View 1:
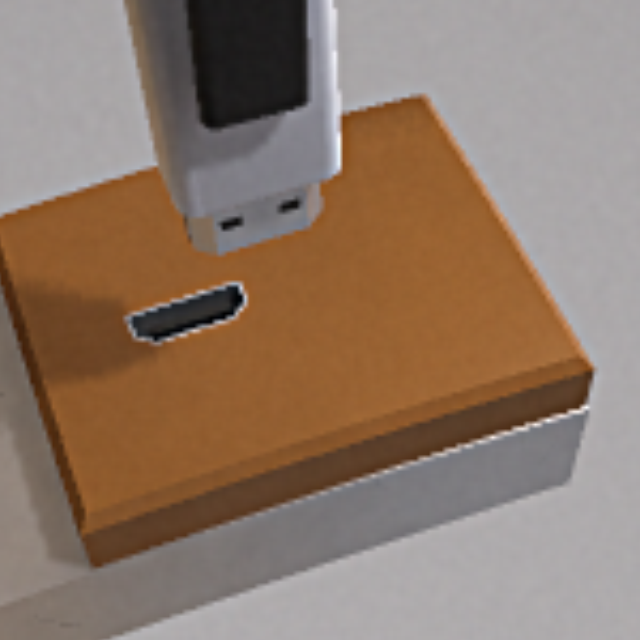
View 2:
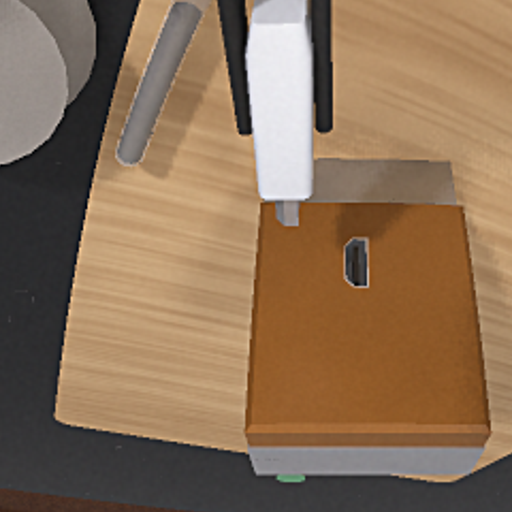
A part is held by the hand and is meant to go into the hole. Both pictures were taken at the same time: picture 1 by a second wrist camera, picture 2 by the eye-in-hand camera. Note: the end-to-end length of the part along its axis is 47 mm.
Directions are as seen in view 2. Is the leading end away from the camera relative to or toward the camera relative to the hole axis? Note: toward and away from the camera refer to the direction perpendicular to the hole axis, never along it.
toward

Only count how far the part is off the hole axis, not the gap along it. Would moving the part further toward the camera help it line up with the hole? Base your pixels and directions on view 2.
No

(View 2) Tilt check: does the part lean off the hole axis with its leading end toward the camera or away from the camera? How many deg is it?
1.0° toward

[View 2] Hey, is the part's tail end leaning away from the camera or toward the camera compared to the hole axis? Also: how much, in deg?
1.0° away

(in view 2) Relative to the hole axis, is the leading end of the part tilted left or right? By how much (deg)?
1.0° left
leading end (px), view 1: (257, 228)
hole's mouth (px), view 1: (189, 314)
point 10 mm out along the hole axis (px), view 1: (180, 264)
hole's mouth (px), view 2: (356, 262)
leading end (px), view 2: (288, 201)
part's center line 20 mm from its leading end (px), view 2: (285, 129)
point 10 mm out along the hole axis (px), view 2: (357, 237)
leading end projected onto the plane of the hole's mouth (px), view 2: (295, 282)
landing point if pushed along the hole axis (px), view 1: (272, 387)
